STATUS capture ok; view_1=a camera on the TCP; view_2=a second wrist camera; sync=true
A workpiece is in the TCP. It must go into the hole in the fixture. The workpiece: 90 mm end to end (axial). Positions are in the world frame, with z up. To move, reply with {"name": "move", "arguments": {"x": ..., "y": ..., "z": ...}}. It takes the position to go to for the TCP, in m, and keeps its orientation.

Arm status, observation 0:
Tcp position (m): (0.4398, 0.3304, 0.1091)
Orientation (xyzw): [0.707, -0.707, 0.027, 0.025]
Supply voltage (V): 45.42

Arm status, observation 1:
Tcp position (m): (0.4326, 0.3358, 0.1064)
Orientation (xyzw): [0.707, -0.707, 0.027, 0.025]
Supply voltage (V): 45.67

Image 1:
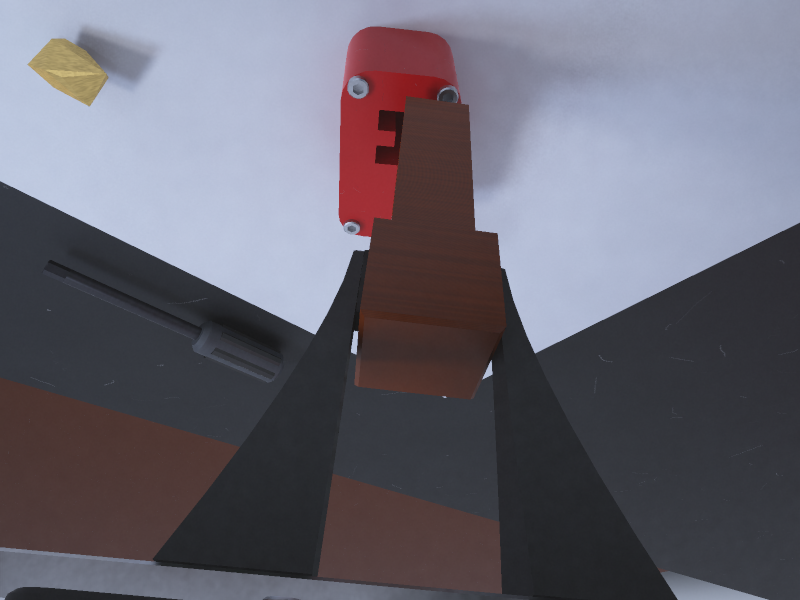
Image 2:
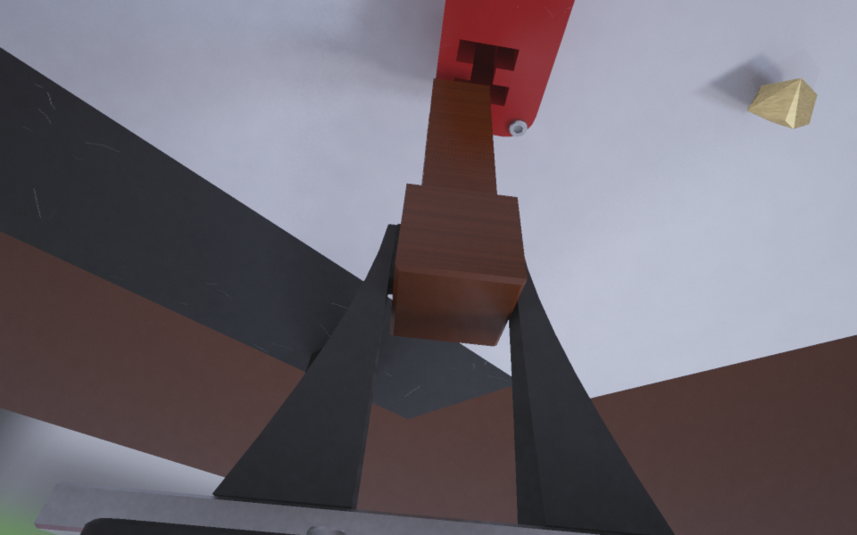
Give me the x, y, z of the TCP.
(0.4326, 0.3358, 0.1064)
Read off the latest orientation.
[0.707, -0.707, 0.027, 0.025]
